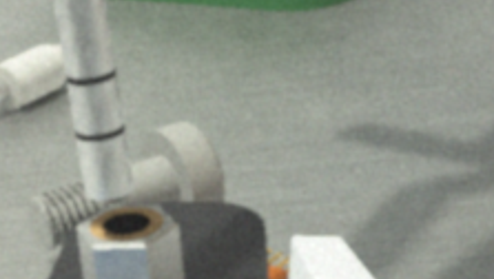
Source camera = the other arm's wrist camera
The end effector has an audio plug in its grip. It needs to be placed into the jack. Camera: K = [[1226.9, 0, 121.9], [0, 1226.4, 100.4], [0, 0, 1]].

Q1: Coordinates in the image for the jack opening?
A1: (126, 223)

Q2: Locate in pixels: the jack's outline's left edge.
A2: (102, 226)

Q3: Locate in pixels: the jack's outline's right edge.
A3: (151, 220)

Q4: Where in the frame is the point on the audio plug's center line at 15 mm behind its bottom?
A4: (93, 88)

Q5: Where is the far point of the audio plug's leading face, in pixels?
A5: (109, 190)

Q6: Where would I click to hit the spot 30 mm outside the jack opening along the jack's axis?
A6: (100, 9)

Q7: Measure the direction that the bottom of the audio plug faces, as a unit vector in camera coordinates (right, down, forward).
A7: [0.14, 0.94, 0.32]

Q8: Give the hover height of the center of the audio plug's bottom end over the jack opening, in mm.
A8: 5

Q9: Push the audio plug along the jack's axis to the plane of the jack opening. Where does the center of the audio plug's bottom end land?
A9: (114, 231)

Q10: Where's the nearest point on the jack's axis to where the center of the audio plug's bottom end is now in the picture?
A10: (122, 189)

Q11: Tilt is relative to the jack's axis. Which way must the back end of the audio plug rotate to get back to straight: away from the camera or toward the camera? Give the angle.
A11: Toward the camera, 3°

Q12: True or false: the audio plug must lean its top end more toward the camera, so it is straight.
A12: True

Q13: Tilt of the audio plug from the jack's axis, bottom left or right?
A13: right

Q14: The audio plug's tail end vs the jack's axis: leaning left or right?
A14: left

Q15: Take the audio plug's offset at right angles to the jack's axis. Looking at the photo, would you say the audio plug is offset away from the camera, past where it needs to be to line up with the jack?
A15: No
